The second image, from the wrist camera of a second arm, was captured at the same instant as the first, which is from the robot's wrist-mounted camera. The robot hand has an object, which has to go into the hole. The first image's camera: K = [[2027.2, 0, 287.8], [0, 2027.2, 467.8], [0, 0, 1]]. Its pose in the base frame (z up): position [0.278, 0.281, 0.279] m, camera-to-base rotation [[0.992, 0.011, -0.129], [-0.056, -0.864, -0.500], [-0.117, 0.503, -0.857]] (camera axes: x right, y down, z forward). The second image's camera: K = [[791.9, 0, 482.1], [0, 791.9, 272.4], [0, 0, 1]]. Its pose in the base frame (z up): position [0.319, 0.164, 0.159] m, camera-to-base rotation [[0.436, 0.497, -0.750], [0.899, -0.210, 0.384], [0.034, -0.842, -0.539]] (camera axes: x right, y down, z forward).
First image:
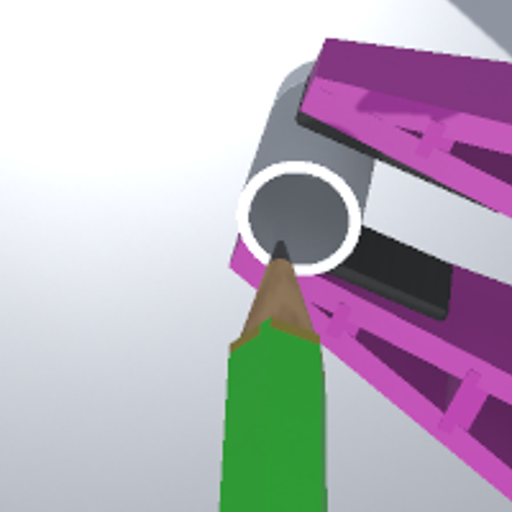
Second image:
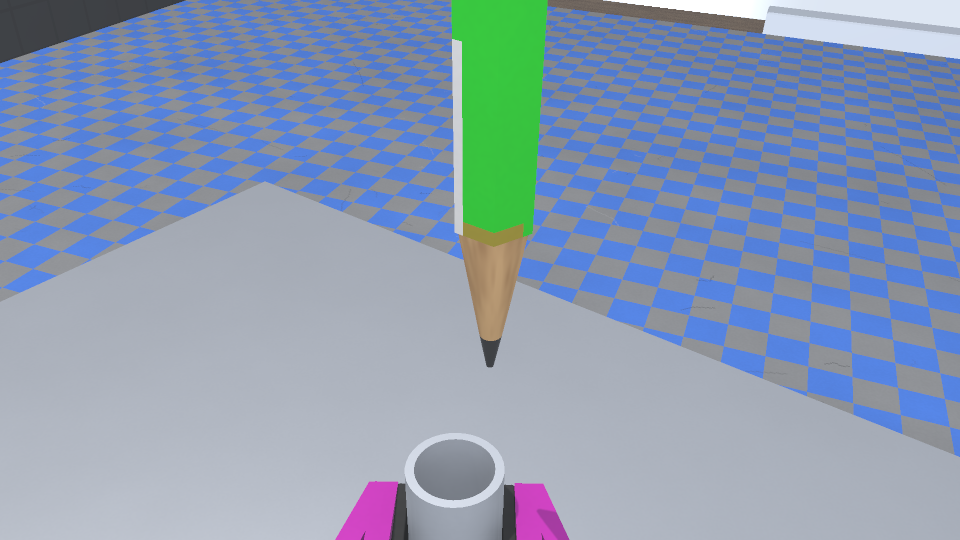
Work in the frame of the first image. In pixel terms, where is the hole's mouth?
[298, 219]
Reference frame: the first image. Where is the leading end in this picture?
[280, 244]
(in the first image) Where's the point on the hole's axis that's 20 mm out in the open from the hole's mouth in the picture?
[274, 304]
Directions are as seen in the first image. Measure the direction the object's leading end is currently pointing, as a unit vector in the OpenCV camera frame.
[0.01, -0.56, 0.83]
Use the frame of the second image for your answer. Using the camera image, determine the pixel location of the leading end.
[489, 364]
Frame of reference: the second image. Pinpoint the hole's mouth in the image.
[454, 468]
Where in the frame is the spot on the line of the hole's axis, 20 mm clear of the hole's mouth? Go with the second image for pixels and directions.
[453, 350]
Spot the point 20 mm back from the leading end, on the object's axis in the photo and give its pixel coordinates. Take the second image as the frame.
[493, 236]
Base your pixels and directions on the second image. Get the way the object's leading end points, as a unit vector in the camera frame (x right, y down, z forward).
[-0.01, 0.77, 0.64]
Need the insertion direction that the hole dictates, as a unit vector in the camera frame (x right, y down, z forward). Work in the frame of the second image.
[-0.01, 0.84, 0.54]
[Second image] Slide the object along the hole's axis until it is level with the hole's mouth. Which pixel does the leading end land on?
[488, 459]
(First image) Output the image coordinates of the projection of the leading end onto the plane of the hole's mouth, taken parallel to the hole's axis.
[299, 177]
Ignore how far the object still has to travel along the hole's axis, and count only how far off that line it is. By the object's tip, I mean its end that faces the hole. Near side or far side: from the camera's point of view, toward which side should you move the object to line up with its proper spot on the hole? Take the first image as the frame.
Far side
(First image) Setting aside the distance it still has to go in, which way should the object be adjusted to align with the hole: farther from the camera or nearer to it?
Farther
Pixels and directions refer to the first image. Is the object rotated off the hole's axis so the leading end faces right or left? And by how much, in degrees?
7.0° left
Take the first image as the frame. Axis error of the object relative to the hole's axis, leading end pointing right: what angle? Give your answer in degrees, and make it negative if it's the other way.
-7.0
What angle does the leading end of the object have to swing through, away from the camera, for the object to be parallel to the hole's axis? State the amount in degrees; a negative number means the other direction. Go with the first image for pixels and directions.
0.9
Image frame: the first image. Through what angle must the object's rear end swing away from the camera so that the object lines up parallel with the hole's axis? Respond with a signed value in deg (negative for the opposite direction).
-0.9
